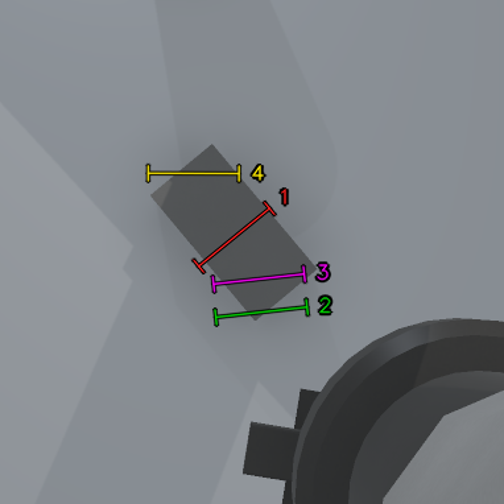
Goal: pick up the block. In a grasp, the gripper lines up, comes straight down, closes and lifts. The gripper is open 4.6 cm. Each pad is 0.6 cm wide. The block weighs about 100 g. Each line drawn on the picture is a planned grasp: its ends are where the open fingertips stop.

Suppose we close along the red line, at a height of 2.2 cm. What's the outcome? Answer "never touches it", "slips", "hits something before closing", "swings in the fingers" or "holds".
holds
